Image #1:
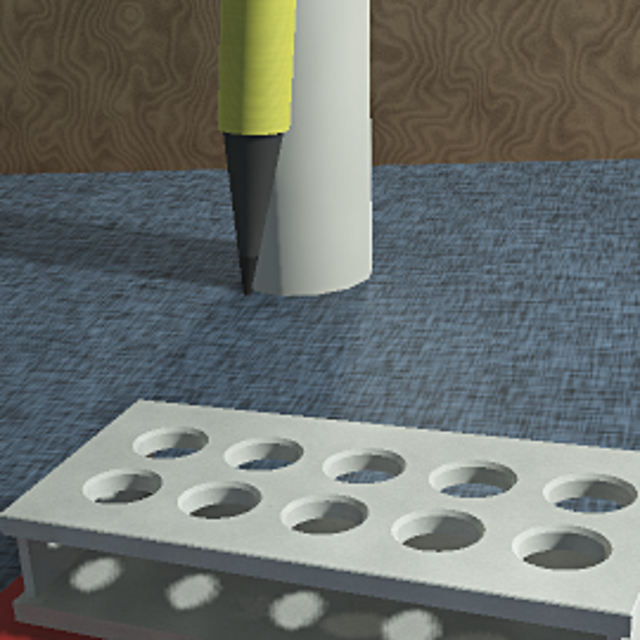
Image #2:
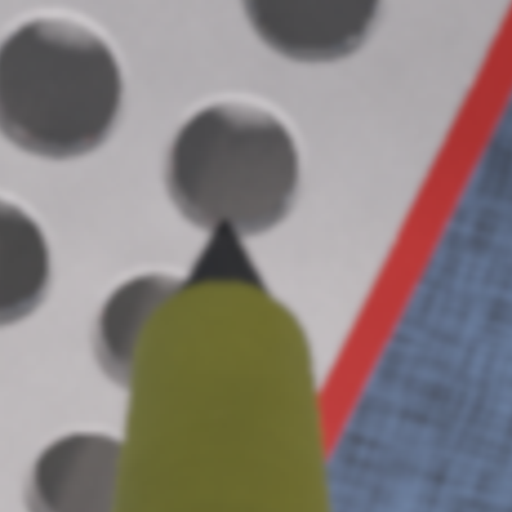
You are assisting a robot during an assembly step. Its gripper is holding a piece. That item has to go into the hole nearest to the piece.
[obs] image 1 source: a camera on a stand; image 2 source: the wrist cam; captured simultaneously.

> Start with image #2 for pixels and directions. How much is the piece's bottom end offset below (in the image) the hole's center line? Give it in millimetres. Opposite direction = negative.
-2
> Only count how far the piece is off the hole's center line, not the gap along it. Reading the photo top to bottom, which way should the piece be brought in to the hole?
Toward the bottom
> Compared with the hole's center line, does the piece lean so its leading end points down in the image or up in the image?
Up
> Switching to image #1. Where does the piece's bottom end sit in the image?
(247, 294)
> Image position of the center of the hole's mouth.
(263, 453)
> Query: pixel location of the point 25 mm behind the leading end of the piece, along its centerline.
(251, 191)
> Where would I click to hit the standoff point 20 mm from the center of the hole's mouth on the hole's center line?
(259, 381)
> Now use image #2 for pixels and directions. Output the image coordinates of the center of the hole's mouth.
(234, 167)
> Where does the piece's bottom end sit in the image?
(224, 225)
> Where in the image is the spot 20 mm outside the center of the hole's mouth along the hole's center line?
(230, 197)
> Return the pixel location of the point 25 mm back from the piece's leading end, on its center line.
(223, 307)
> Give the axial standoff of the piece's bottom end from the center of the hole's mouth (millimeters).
43
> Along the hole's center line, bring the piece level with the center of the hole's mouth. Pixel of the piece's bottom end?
(234, 155)
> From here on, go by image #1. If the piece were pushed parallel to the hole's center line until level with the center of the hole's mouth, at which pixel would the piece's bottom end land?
(257, 454)
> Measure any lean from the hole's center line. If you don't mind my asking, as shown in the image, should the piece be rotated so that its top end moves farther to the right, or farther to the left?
Its top end should move 6° farther to the left.
